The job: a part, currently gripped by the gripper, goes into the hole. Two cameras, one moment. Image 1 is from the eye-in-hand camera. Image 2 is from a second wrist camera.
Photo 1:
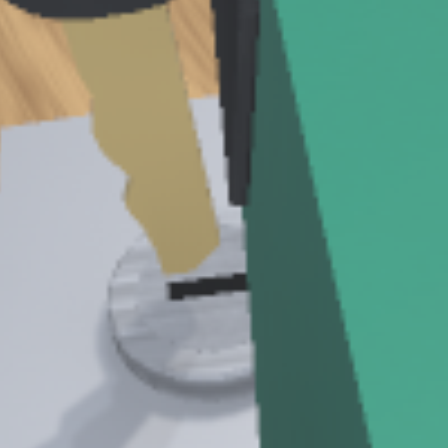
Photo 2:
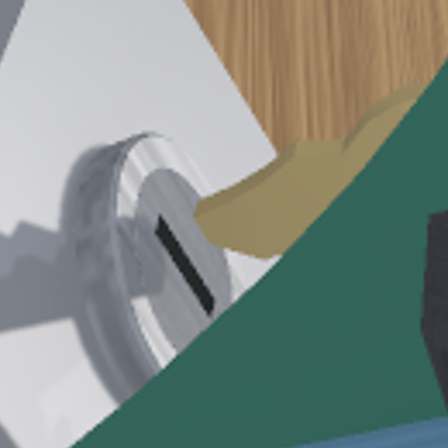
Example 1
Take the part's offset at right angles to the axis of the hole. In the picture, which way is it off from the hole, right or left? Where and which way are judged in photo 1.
left
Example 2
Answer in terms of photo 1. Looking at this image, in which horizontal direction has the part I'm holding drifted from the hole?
To the left.
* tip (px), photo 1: [177, 265]
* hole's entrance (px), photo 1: [215, 285]
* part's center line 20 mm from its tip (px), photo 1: [137, 103]
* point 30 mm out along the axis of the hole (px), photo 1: [156, 34]
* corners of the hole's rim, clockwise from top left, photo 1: [166, 283], [262, 270], [264, 288], [167, 301]
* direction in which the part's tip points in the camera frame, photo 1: [0.20, 0.82, 0.54]
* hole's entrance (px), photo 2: [185, 266]
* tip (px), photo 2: [203, 222]
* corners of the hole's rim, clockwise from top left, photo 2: [159, 212], [215, 299], [210, 320], [154, 232]
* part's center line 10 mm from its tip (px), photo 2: [324, 177]
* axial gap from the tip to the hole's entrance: 0.31 cm
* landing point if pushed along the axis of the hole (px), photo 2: [167, 236]
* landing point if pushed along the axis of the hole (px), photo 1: [183, 288]
